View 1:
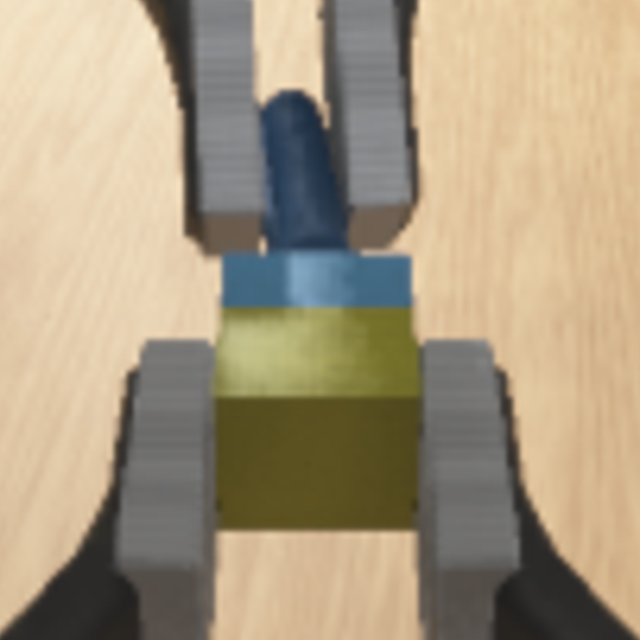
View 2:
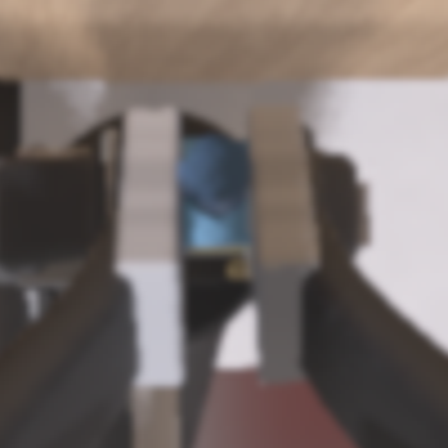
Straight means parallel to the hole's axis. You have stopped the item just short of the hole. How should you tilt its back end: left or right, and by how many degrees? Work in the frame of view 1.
Right, 6°
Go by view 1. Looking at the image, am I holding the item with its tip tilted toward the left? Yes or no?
No
